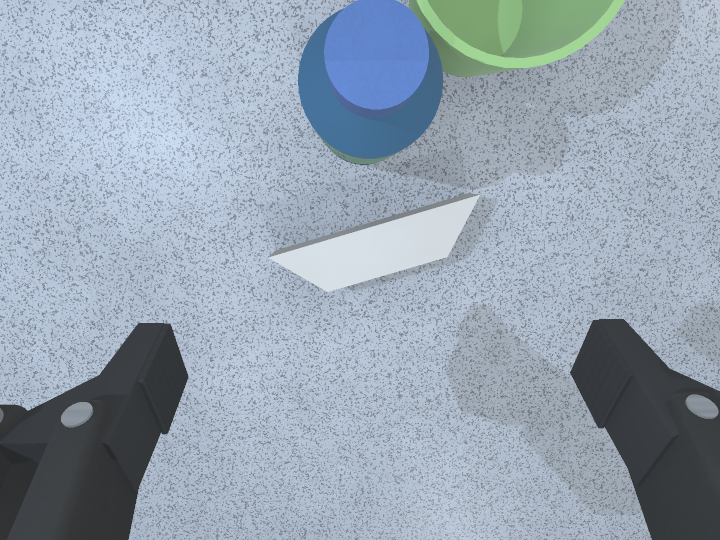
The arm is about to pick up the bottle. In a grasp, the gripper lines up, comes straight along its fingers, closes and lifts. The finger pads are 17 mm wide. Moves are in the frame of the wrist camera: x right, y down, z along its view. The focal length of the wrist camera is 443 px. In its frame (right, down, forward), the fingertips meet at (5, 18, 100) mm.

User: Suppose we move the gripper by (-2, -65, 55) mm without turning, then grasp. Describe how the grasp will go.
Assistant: It slips out of the fingers as they lift.

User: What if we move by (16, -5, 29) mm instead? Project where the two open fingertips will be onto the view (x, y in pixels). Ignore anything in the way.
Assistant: (275, 313) and (583, 310)

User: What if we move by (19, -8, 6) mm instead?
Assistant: (269, 313) and (647, 310)
